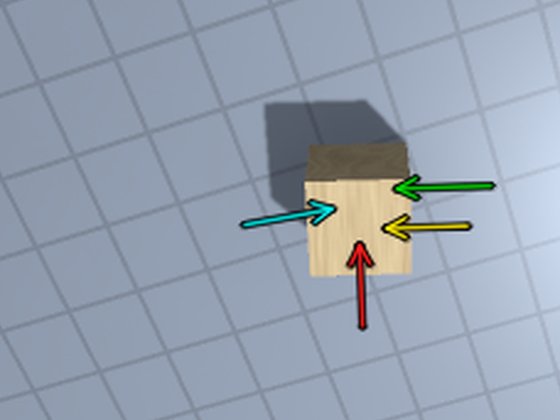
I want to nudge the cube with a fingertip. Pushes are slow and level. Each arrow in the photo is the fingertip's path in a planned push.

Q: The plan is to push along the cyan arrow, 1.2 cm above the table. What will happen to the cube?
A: It slides along with almost no turn.
